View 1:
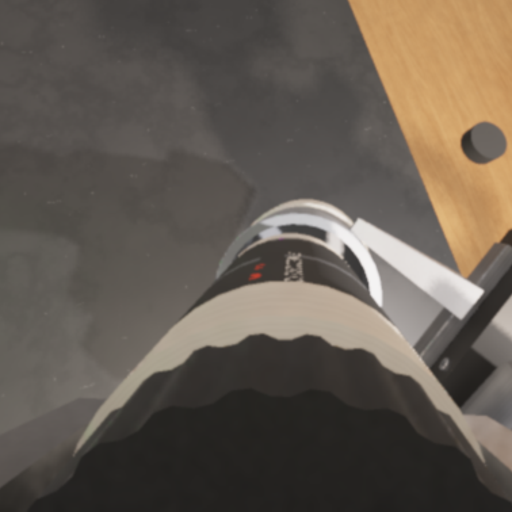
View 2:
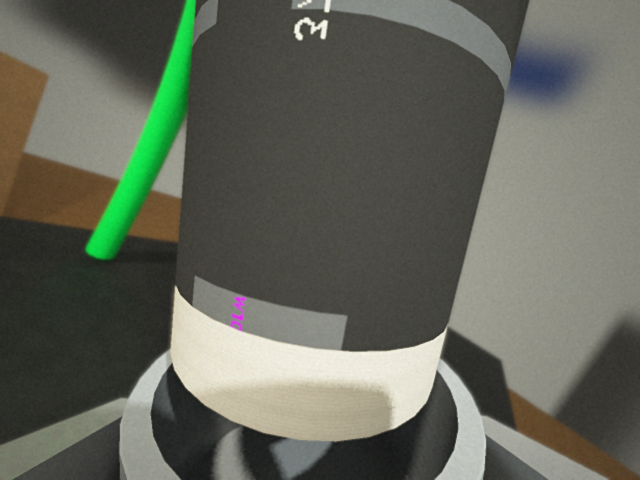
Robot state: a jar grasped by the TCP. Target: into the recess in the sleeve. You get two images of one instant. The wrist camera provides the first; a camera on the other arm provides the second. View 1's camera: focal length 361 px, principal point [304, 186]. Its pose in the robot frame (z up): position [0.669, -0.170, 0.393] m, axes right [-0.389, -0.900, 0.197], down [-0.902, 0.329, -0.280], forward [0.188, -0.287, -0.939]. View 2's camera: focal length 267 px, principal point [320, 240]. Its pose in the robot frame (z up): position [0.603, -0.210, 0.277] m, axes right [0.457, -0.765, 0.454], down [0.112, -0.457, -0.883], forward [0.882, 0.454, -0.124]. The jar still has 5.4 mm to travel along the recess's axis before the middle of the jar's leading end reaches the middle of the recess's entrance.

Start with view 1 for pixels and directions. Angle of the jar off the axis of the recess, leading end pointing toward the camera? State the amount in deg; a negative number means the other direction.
-4
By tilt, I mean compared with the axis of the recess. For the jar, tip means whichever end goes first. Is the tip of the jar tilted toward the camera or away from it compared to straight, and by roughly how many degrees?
Away from the camera, 4°
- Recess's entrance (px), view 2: [308, 367]
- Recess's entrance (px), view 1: [296, 297]
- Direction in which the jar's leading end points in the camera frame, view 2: [-0.16, 0.97, 0.16]
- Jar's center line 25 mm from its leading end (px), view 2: [322, 232]
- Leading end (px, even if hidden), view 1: [289, 302]
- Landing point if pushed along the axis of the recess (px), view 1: [291, 297]
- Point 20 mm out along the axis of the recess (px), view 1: [291, 317]
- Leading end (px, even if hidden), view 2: [305, 340]
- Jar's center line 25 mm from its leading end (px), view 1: [288, 326]
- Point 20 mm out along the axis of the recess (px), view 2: [314, 280]
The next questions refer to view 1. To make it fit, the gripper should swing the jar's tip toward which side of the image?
Right
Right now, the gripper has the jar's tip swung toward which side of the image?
Left
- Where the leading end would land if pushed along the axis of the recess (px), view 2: [303, 362]
